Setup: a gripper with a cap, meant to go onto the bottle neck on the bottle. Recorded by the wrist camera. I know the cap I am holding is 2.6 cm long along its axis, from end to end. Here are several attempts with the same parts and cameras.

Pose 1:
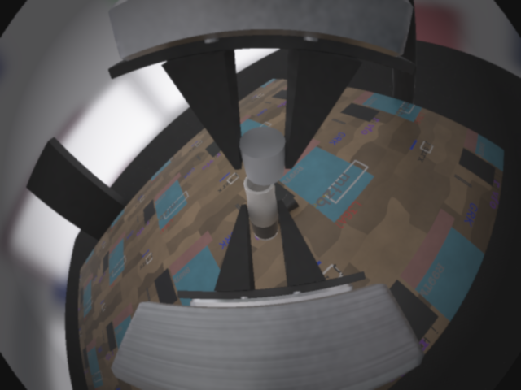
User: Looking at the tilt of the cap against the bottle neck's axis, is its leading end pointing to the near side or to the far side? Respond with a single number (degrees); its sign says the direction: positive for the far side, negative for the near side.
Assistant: 6.7

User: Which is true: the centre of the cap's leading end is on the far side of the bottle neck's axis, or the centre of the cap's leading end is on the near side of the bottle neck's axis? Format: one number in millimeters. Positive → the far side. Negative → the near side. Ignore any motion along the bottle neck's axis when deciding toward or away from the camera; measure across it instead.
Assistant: -0.8
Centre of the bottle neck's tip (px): (259, 181)

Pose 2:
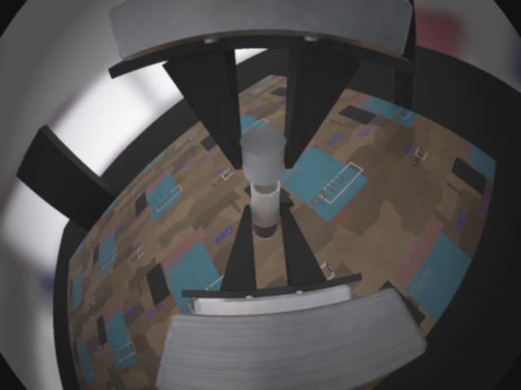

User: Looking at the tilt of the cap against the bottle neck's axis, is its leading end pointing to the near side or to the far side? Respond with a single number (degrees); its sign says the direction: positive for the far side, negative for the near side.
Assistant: 2.0

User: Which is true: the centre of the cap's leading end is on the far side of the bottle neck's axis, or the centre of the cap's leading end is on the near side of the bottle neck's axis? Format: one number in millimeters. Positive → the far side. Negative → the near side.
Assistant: -0.7
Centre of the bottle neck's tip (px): (265, 184)

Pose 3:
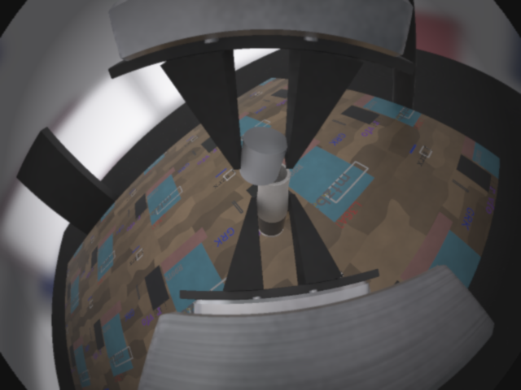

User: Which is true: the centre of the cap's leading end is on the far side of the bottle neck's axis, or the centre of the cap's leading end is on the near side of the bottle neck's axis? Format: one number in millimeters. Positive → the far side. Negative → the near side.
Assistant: -0.8
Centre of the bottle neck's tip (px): (274, 172)

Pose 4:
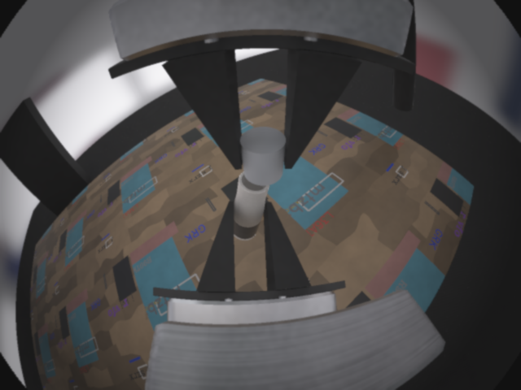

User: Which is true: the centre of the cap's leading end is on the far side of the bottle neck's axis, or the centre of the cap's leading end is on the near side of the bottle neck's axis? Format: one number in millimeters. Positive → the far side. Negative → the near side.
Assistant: 2.0
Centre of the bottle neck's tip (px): (254, 180)

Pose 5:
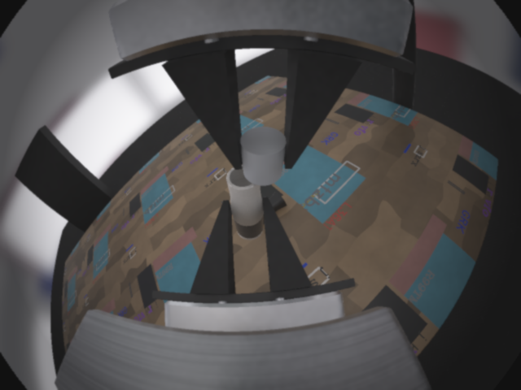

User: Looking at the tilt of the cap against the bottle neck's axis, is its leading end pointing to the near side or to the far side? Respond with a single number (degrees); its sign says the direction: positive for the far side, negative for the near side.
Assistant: 1.6

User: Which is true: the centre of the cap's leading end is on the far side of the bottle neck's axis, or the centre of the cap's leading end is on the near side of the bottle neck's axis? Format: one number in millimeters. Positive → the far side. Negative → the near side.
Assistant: 2.7
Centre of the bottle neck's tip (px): (242, 176)

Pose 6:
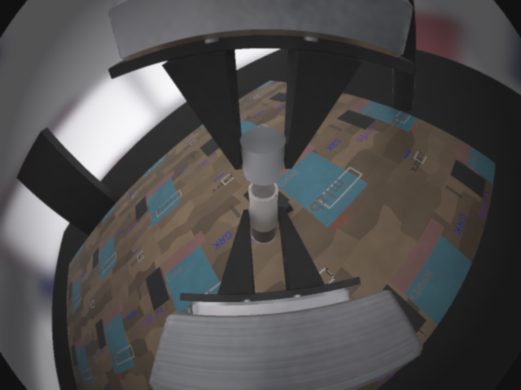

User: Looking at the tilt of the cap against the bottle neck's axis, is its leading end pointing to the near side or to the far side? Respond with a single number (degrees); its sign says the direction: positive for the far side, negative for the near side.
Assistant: -0.1

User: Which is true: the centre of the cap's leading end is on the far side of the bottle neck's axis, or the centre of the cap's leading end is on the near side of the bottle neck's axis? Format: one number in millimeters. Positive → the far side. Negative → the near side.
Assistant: 0.1
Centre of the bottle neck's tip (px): (263, 188)

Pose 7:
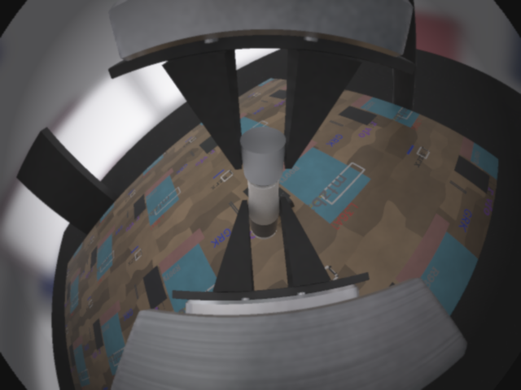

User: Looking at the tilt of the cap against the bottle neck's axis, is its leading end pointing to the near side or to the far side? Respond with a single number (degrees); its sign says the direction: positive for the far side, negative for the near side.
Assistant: 0.0

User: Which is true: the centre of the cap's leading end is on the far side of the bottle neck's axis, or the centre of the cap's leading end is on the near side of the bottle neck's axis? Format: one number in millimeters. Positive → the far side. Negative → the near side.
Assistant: 0.0
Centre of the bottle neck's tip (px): (263, 176)

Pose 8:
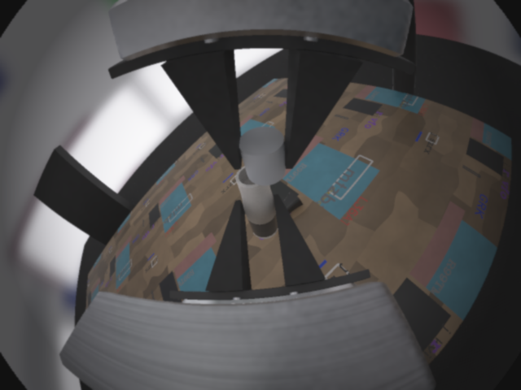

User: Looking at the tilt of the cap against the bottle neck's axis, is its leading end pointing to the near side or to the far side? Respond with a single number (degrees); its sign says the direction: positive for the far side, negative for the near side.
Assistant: 3.0
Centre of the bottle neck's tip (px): (251, 174)
